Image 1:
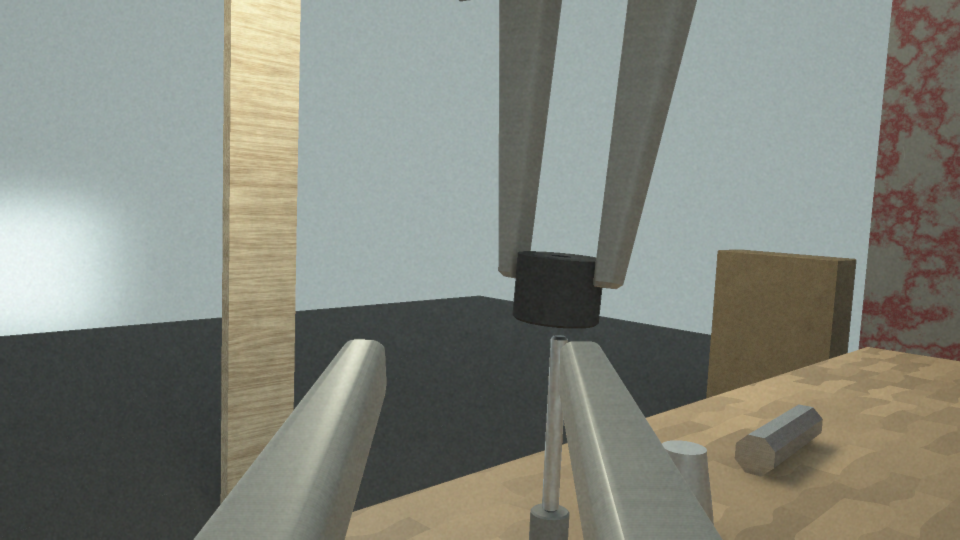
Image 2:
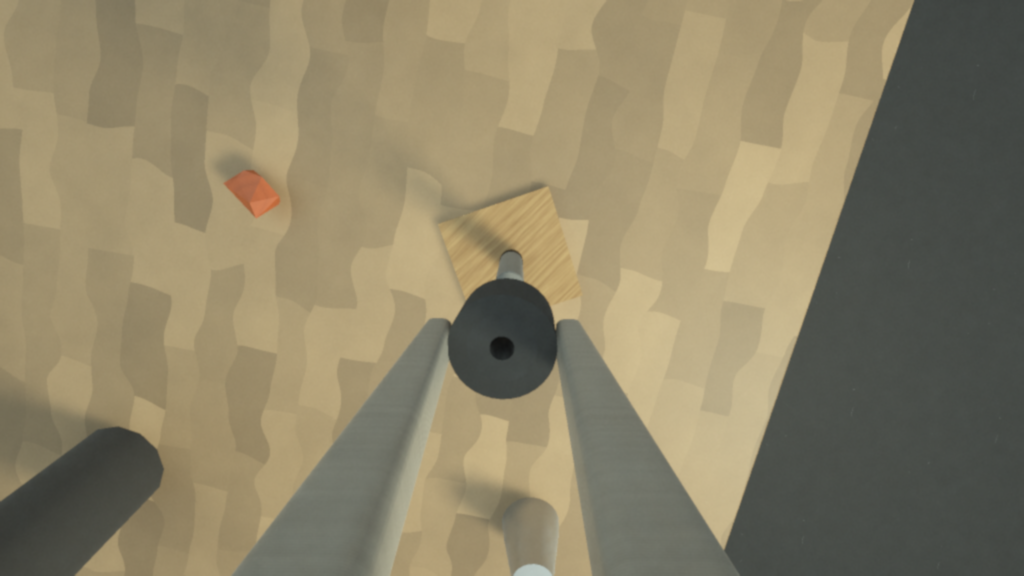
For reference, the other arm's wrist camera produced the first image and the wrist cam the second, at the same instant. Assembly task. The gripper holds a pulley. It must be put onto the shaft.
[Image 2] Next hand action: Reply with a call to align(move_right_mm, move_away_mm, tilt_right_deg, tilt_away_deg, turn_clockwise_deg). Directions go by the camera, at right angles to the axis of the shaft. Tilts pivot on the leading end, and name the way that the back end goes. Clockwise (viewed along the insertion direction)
align(-0.3, 2.8, 2, -1, 0)
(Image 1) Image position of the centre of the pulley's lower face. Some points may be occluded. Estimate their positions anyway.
[555, 320]
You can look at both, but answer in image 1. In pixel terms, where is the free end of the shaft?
[559, 336]
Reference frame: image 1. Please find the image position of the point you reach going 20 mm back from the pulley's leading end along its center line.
[560, 261]
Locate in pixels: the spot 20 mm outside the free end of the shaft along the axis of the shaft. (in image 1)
[562, 277]
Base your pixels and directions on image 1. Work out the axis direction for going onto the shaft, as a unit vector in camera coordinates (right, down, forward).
[-0.04, 0.99, 0.11]
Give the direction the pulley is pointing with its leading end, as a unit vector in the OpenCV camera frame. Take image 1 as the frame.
[-0.08, 0.99, 0.12]
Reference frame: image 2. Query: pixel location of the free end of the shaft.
[505, 326]
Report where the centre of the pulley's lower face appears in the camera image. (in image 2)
[507, 323]
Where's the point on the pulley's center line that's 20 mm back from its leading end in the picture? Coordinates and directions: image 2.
[502, 345]
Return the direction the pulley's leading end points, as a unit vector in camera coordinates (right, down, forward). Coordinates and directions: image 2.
[0.05, -0.21, 0.98]
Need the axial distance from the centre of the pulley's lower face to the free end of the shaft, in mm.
5.7 mm
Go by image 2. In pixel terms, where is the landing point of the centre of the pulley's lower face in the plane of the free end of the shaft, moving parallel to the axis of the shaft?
[507, 318]
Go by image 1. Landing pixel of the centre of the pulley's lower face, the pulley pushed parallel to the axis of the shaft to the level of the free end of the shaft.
[554, 336]
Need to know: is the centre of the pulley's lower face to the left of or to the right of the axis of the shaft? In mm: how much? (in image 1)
Left, 1.7 mm
